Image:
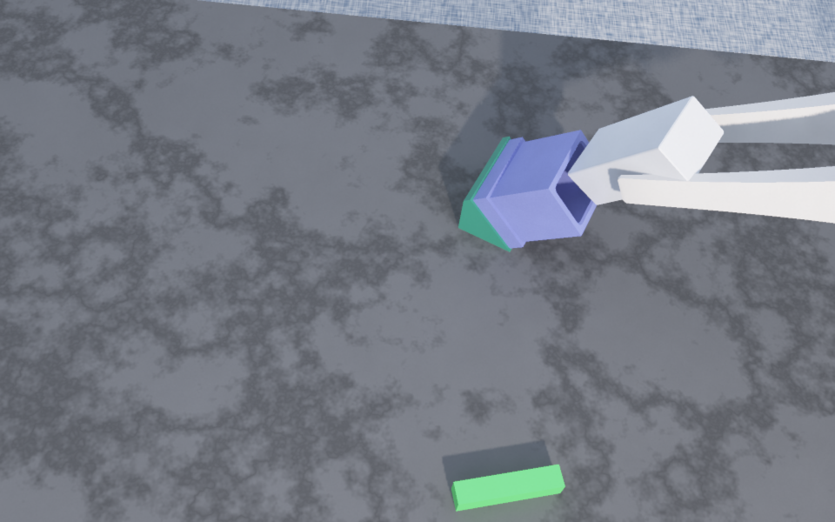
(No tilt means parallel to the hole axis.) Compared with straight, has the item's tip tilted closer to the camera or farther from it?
Farther from the camera.

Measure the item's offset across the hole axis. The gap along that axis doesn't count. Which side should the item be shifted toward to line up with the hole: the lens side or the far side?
the lens side

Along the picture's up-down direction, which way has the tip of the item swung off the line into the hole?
Downward

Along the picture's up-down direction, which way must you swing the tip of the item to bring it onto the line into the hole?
Upward

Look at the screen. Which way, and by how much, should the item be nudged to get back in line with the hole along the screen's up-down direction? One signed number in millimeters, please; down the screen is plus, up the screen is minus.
+6.5 mm

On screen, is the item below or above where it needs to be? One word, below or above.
above
